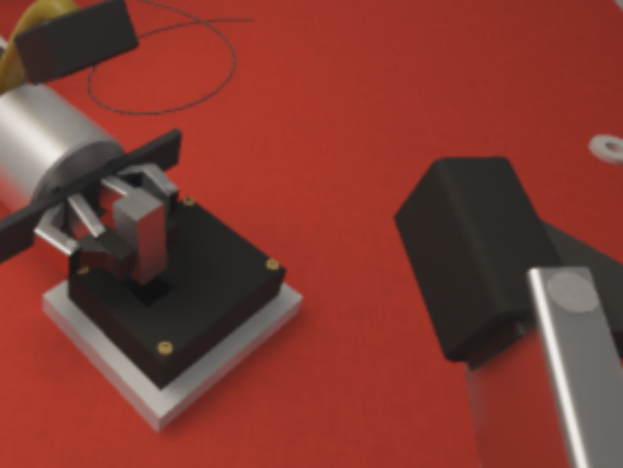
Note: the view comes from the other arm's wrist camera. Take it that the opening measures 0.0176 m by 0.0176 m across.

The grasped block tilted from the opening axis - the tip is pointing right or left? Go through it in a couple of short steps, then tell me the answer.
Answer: Tip at (143, 267)
30 mm back along its center line: (139, 221)
If it were straight, that would be at (148, 224)
The difference has a component of 9.5 px left
At about 2.26 px/mm, that's 9.5 / 2.26 = 4.2 mm
Its upper end leans asin(4.2 / 30) = 8° that way, so its tip points right
=> Right
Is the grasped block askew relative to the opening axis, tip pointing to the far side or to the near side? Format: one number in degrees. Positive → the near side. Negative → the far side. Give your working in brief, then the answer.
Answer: If it were straight, the grasped block would be seen about 40° from end-on
It's seen about 43° from end-on
Its upper end leans 43 - 40 = 3° to the far side, so its tip points to the near side
=> 3
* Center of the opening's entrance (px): (147, 284)
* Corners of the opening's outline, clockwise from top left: (122, 282), (148, 264), (173, 286), (147, 305)
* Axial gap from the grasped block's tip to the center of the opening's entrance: 13.6 mm
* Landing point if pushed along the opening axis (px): (141, 285)
